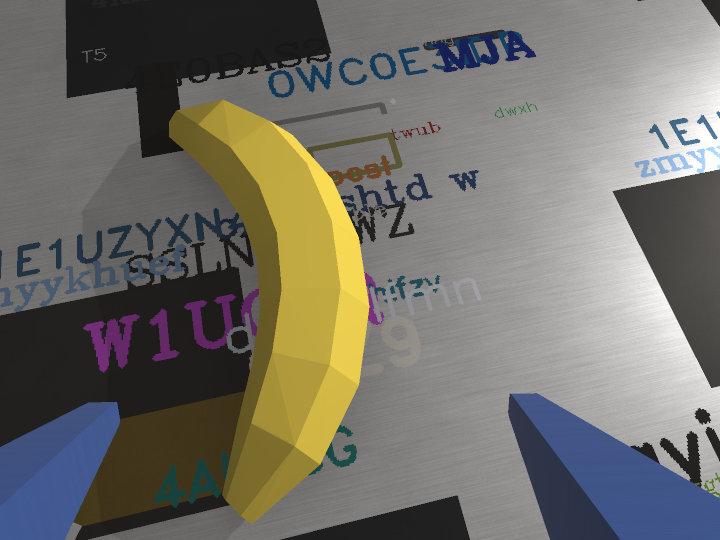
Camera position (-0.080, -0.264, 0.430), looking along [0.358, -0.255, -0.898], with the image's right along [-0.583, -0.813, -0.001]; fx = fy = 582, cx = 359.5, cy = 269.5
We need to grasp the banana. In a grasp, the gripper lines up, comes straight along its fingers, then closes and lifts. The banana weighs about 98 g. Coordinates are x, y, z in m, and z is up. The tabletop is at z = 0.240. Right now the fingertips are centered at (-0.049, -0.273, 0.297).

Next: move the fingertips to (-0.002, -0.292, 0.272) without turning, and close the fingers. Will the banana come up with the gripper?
No.
